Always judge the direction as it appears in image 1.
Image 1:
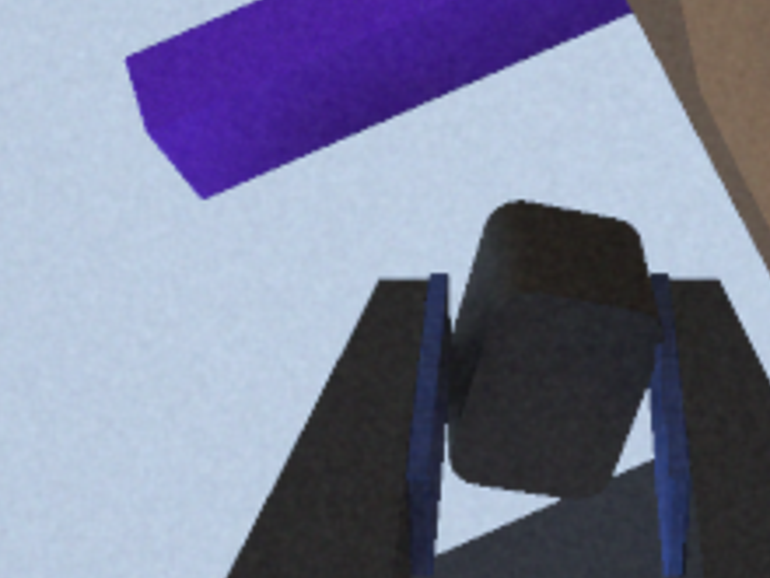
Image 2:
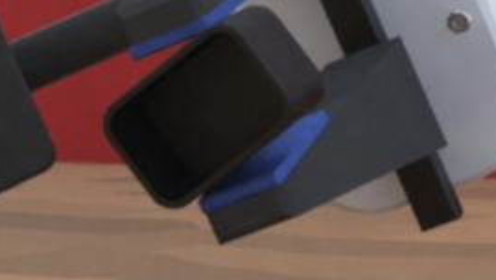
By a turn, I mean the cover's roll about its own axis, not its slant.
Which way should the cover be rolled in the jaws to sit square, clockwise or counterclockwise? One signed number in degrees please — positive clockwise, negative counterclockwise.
-16

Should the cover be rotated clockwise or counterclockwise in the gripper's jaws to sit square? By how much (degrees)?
Counterclockwise, 16°
